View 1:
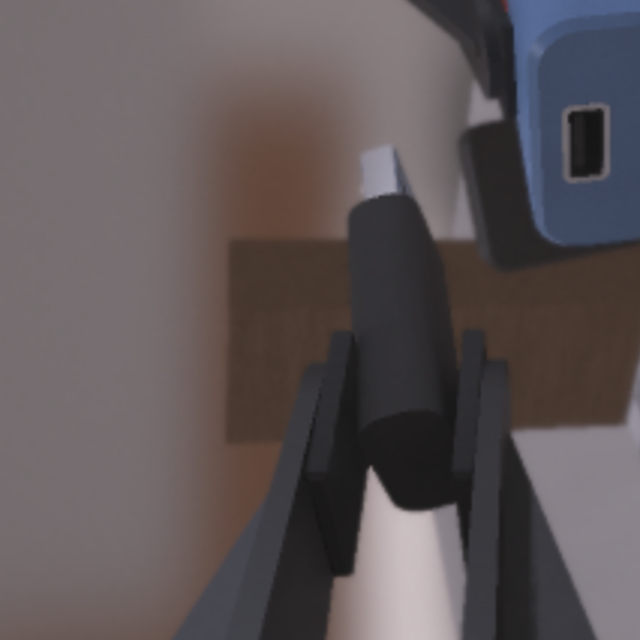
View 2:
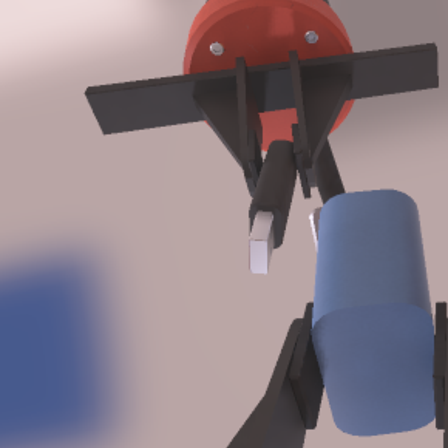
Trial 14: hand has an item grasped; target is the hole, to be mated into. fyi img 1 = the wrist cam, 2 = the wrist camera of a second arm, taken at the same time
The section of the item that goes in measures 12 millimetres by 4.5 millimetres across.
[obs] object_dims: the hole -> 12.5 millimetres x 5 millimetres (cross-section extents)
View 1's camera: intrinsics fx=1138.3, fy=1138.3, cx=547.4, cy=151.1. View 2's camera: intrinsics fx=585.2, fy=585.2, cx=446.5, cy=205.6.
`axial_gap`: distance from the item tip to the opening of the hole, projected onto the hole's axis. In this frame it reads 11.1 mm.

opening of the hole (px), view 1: (586, 143)
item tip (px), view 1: (390, 181)
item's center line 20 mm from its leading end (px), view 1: (401, 287)
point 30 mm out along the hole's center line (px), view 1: (622, 296)
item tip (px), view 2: (258, 257)
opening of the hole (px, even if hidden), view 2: (362, 259)
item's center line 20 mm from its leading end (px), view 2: (270, 210)
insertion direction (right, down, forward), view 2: [0.12, 0.63, -0.77]
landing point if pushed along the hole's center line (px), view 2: (252, 288)
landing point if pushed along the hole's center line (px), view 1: (389, 129)
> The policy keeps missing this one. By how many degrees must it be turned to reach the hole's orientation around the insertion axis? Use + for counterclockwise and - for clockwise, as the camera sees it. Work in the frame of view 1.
-11°
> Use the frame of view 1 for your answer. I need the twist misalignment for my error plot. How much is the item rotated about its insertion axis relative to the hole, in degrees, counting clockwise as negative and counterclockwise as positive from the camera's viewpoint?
11°
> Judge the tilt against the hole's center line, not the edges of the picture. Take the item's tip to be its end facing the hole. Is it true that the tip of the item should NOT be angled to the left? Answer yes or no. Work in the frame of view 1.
yes
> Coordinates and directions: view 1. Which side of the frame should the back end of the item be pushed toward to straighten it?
Left
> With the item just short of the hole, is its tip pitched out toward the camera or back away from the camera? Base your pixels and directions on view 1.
Back away from the camera
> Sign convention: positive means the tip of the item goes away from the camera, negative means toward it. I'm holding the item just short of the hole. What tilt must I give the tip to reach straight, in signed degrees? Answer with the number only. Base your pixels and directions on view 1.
-2
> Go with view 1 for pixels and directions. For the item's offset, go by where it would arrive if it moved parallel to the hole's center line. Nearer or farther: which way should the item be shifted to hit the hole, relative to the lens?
Farther
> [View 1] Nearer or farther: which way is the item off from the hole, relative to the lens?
Nearer
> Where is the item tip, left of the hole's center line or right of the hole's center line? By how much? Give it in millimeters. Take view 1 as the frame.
27.3 mm left
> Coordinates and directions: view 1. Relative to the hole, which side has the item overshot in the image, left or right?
Left
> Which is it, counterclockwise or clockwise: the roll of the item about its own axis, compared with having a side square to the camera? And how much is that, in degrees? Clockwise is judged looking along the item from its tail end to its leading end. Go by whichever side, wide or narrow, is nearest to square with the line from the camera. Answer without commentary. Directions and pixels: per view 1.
14 deg counterclockwise
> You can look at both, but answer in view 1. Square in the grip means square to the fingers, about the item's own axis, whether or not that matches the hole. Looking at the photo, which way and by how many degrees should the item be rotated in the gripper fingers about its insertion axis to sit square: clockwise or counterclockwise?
clockwise, 12°
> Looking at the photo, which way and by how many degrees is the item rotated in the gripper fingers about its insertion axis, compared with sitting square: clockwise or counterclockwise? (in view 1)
counterclockwise, 12°
